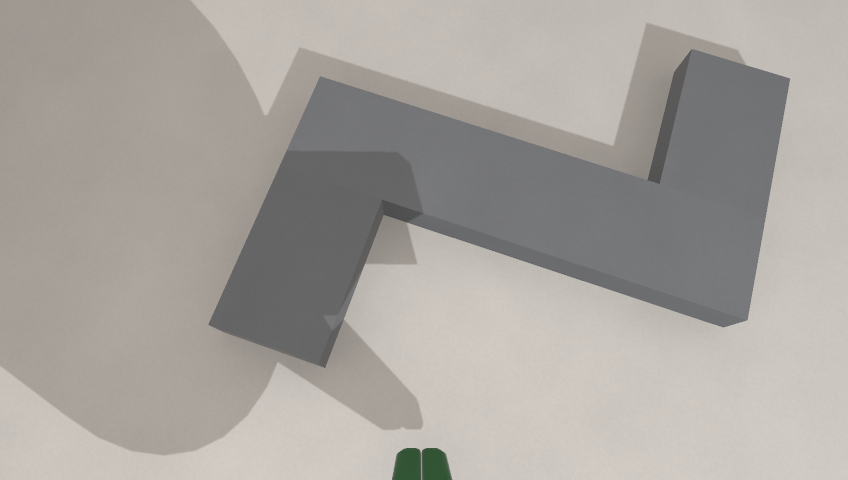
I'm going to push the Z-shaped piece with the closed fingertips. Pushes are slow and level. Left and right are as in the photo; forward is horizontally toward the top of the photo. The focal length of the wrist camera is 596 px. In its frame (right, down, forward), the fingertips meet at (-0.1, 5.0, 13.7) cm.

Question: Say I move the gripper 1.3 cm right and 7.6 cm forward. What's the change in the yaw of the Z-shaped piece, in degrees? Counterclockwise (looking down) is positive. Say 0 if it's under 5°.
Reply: -15

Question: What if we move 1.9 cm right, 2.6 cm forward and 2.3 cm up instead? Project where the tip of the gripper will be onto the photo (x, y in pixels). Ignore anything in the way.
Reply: (515, 328)
